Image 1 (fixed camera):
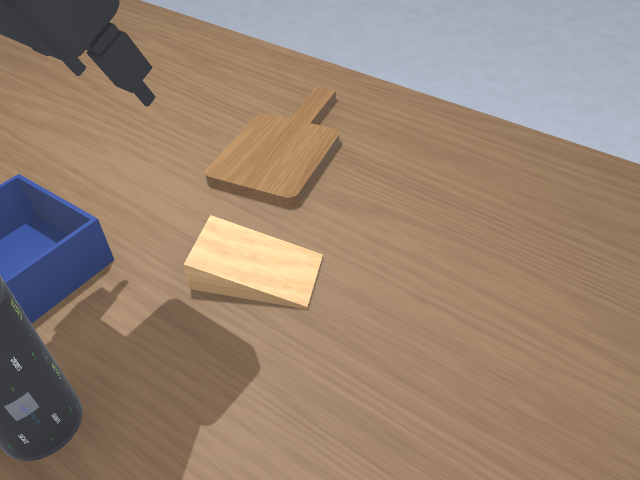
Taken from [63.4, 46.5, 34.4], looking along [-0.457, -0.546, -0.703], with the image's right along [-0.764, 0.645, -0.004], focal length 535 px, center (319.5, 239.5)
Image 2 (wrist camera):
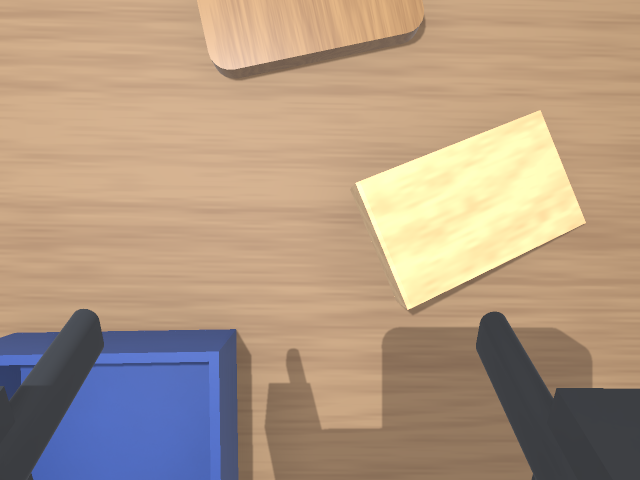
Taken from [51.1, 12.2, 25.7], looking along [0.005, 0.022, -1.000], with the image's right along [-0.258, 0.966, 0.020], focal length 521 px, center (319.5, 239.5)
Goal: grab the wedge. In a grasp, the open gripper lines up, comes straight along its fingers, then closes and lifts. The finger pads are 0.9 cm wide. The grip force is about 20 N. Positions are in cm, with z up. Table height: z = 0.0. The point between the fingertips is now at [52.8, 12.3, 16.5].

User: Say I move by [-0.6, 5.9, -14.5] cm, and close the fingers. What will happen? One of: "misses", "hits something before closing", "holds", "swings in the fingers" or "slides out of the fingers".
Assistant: slides out of the fingers

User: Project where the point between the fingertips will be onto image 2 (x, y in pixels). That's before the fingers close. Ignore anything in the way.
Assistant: [430, 291]

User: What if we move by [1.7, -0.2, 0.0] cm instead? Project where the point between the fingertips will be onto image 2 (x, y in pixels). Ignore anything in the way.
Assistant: [252, 419]

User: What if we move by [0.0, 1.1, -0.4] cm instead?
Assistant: [350, 340]
